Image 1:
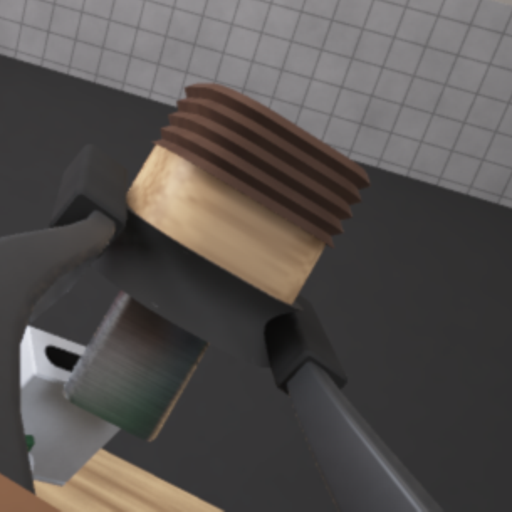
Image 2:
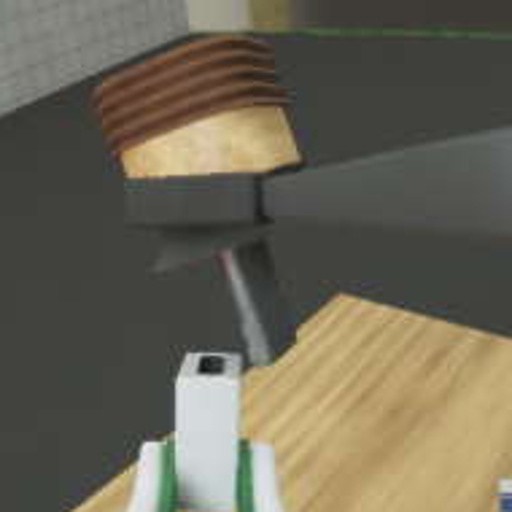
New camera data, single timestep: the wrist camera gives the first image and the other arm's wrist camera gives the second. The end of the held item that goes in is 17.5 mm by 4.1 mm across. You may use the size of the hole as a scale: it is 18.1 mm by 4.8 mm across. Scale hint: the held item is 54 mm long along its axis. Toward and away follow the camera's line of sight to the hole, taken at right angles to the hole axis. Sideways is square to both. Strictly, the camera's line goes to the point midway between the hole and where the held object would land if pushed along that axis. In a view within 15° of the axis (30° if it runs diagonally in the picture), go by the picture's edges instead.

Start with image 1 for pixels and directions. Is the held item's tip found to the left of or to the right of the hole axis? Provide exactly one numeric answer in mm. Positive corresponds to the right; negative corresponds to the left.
8.1
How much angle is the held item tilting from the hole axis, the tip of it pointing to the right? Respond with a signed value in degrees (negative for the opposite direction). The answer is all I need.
14
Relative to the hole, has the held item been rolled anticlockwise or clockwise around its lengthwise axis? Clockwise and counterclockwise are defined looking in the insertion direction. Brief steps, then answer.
Across its tip, its midline runs from [63, 393] to [150, 438]
Matched to the hole, that would run from [67, 403] to [144, 427]
So it's rolled about 21° clockwise
So: Clockwise
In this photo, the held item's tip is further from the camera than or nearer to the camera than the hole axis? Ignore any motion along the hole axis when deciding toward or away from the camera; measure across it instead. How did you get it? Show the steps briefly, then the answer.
Image 1: tip at [107, 416], hole at [85, 367]
Image 2: tip at [277, 354], hole at [211, 364]
Let g be the gap along the axis, d the offset away from image 1's camera, and s the offset to the right in image 1
s ≈ 8.1 mm
In image 1 it looks -2.7 mm out along the axis: 0.84 g + 0.54 d - 0.02 s = -2.7
In image 2 it looks 11.7 mm across the axis (right is positive): -0.68 d + 0.74 s = 11.7
Solving: g = 2.4 mm, d = -8.4 mm
So: Nearer
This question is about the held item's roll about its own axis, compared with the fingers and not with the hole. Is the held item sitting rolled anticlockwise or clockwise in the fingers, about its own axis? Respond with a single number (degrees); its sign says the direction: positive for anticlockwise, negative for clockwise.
-1
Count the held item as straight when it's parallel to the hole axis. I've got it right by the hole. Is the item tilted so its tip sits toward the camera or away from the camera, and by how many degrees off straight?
Tip toward the camera, 14°
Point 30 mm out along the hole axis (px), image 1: [196, 250]
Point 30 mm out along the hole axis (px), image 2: [215, 197]
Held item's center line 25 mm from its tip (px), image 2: [233, 221]
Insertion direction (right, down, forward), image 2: [-0.02, 1.00, 0.01]
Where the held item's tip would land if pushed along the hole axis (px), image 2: [276, 366]
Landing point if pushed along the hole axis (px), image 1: [98, 425]
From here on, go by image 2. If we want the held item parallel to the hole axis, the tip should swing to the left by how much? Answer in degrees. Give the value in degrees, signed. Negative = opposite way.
20
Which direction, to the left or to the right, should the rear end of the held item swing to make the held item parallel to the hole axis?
Right
